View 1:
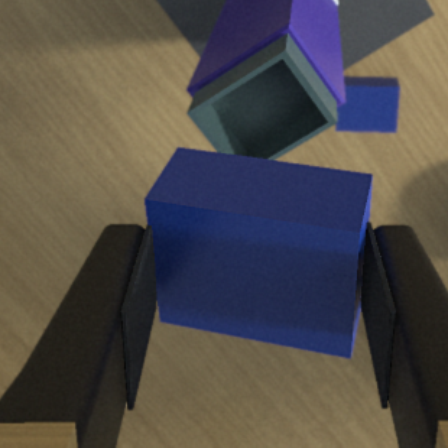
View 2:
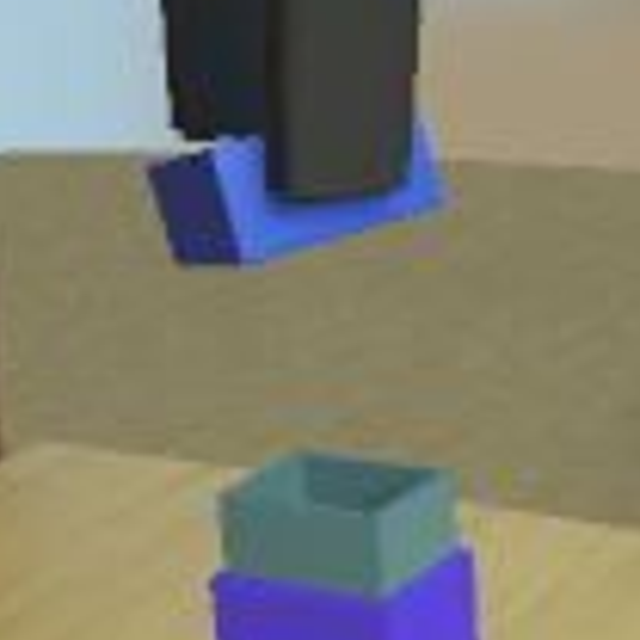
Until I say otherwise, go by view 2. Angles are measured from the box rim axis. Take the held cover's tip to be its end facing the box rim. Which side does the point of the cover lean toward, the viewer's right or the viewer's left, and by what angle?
The viewer's right, 11.1°

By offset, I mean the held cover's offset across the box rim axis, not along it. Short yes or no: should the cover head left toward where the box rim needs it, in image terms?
No

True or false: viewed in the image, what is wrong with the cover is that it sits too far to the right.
False

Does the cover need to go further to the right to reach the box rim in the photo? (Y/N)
Y

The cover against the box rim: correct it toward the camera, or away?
away

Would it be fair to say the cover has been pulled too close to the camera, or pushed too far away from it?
pulled

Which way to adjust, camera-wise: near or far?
Far.

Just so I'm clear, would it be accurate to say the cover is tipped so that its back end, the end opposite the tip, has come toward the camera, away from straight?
No
